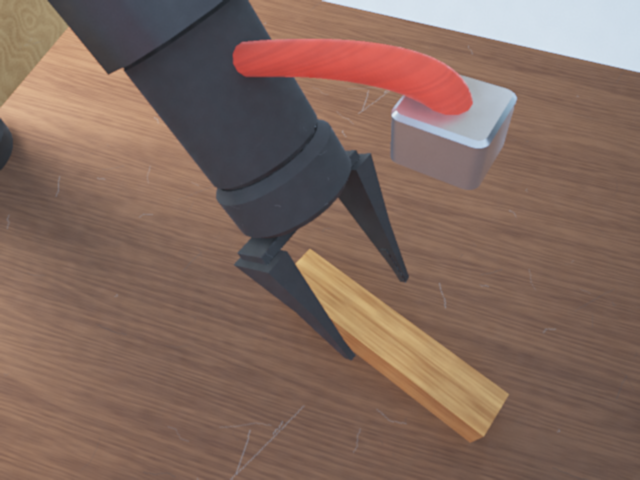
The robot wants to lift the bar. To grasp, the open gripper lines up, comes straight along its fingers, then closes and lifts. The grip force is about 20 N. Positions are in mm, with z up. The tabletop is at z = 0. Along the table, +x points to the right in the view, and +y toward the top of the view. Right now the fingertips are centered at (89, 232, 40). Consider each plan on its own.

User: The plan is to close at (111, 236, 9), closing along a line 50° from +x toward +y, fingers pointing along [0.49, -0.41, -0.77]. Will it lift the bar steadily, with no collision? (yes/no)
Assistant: no

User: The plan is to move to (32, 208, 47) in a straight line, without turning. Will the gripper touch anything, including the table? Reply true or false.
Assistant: false

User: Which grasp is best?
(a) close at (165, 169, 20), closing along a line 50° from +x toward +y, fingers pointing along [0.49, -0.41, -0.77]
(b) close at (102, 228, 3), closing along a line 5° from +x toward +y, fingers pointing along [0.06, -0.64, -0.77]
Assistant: (a)

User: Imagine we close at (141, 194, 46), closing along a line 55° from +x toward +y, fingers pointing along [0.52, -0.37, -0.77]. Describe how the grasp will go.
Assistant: The fingers miss it, and close on air.

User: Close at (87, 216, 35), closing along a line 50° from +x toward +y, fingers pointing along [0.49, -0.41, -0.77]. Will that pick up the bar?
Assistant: No.

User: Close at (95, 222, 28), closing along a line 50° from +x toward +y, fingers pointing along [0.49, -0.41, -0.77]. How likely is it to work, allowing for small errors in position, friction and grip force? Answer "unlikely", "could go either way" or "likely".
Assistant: could go either way

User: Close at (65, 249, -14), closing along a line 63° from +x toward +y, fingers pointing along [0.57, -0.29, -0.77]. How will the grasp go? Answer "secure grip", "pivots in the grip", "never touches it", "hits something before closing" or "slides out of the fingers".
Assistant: hits something before closing
